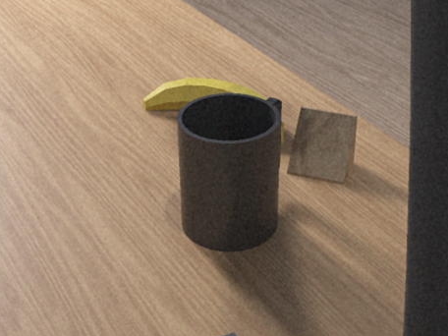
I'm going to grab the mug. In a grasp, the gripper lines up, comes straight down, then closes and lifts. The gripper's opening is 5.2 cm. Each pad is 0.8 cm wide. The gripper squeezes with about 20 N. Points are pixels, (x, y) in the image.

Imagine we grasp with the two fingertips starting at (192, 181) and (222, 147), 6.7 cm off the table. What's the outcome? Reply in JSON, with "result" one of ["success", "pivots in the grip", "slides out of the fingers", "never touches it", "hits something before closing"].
{"result": "success"}
